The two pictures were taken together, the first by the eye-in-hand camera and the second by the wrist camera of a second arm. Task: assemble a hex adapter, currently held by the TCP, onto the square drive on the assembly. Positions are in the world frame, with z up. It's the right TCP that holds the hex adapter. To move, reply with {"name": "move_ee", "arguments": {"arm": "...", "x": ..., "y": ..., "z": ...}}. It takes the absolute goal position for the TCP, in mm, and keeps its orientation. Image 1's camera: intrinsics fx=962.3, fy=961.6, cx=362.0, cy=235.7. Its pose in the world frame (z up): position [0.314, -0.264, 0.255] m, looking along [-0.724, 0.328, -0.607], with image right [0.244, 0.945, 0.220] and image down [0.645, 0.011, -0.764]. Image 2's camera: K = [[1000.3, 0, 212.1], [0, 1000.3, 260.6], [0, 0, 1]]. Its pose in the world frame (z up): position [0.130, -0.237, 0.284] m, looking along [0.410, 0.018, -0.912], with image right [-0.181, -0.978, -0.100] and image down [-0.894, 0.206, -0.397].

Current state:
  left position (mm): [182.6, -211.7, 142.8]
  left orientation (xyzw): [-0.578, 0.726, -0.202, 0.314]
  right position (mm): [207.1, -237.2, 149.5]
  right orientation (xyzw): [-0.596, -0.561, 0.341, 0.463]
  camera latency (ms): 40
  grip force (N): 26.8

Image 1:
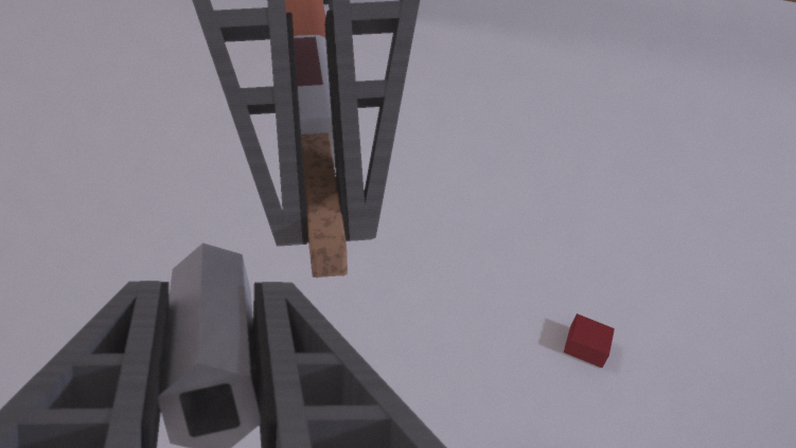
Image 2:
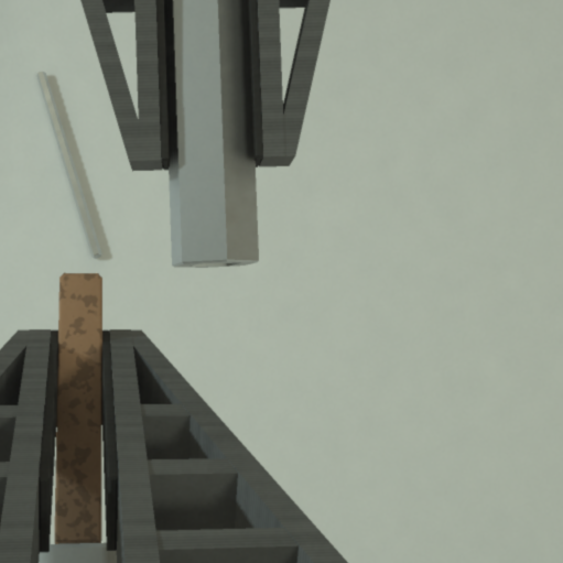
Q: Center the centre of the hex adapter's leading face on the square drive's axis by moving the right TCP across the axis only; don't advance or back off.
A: {"name": "move_ee", "arguments": {"arm": "right", "x": 209.9, "y": -217.2, "z": 153.3}}
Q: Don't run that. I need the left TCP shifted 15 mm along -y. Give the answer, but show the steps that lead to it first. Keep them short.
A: Now at [182.6, -211.7, 142.8]
Move by [0.0, -15.0, 0.0]
x: 182.6 + 0.0 = 182.6
y: -211.7 - 15.0 = -226.7
z: 142.8 + 0.0 = 142.8
Final answer: {"name": "move_ee", "arguments": {"arm": "left", "x": 182.6, "y": -226.7, "z": 142.8}}
